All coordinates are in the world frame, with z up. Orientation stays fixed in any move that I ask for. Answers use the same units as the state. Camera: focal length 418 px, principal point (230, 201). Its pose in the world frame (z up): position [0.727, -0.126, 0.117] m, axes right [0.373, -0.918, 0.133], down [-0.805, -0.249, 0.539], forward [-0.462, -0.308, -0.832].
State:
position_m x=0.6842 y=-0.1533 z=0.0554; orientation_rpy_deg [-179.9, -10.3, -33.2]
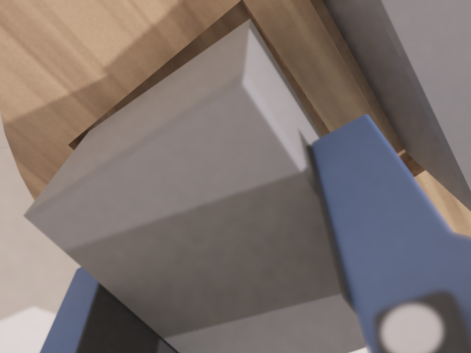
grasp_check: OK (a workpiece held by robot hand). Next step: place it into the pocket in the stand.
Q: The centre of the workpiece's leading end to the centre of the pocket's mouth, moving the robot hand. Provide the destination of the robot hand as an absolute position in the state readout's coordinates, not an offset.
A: x=0.6819 y=-0.1545 z=0.0494

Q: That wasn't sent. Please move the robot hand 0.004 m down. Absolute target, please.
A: x=0.6842 y=-0.1533 z=0.0514
